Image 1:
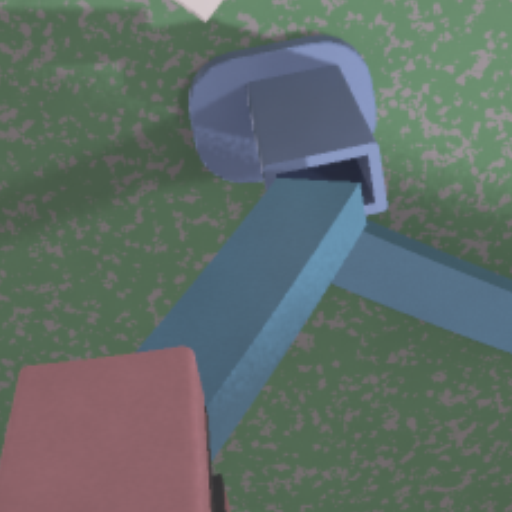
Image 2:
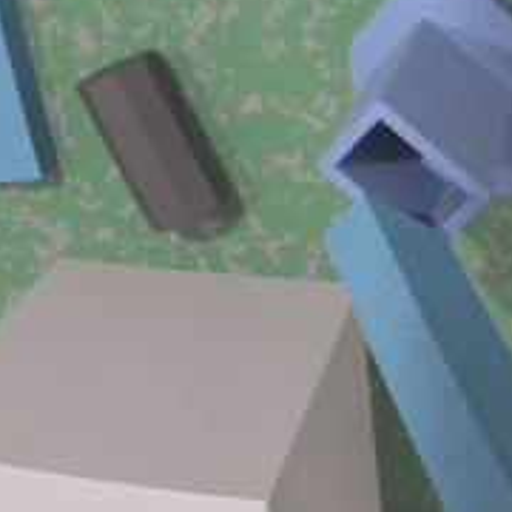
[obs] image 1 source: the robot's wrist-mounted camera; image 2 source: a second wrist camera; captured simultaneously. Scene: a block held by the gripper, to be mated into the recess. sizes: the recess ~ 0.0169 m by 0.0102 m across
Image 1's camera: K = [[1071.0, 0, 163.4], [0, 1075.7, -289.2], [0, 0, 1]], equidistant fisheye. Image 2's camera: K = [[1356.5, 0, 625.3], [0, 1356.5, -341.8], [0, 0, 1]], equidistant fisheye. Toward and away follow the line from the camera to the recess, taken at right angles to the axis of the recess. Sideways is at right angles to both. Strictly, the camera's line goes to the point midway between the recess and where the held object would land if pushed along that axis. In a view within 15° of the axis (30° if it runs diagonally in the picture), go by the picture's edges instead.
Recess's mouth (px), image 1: (326, 189)
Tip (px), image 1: (321, 200)
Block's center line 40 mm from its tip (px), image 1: (216, 347)
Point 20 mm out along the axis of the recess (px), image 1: (343, 239)
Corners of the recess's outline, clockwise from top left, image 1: (275, 173), (368, 154), (375, 203), (284, 222)
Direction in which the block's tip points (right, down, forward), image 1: [0.48, -0.17, 0.86]
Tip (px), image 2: (384, 235)
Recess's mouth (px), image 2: (402, 181)
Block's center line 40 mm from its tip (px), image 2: (491, 447)
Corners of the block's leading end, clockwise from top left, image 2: (362, 191), (444, 233), (405, 275), (322, 235)
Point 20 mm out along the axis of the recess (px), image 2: (377, 238)
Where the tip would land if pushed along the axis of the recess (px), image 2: (397, 204)
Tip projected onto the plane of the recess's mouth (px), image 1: (313, 175)
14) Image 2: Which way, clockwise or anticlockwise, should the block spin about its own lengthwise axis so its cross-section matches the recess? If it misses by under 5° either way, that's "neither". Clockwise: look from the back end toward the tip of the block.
neither
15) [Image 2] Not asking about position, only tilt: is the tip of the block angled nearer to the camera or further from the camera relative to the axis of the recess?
Nearer
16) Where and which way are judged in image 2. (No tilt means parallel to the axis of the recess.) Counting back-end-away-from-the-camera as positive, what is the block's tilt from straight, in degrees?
6 degrees
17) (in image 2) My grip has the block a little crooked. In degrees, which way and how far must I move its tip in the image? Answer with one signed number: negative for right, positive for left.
-30°
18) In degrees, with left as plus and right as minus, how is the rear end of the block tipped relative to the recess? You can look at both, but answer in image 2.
-30°
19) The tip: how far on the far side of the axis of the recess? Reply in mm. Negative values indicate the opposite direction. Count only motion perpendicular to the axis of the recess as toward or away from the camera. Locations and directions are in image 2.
3.8
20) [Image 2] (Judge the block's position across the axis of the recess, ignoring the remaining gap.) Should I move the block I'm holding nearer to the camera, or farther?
I should move it nearer.
